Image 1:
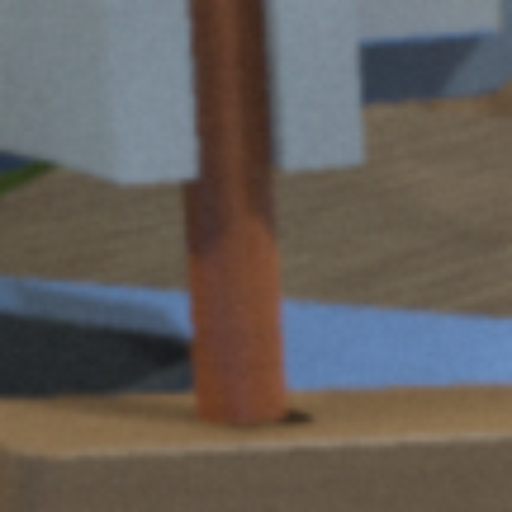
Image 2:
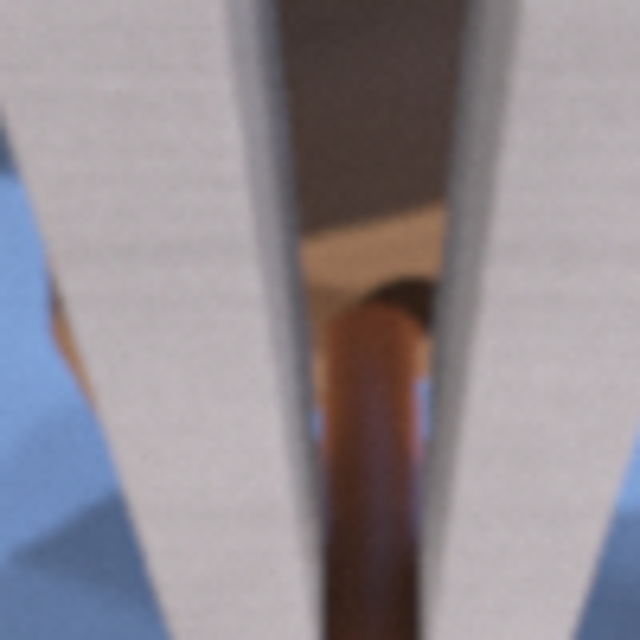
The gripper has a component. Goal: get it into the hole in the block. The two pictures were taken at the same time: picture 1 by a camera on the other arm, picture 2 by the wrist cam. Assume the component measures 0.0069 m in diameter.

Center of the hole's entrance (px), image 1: (267, 415)
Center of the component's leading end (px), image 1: (242, 414)
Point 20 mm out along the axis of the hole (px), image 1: (284, 156)
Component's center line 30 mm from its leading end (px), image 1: (218, 18)
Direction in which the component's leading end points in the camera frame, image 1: [0.07, 0.99, 0.14]
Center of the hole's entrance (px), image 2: (405, 309)
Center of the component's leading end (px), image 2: (371, 337)
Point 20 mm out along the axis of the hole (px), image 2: (443, 543)
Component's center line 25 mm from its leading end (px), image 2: (371, 629)
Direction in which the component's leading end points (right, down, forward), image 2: [0.00, -0.83, 0.56]
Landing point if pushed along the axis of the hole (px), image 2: (370, 332)
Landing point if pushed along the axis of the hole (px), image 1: (241, 421)
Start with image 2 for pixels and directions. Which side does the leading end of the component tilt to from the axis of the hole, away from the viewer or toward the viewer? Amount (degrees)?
Away, 3 degrees
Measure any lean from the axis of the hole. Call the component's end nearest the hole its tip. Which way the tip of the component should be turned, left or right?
It should be turned to the left.
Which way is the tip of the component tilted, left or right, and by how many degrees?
Right, 6 degrees
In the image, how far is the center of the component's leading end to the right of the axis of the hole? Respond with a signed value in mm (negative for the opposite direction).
-2.7
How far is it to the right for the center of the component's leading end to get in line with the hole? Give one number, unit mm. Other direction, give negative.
2.7
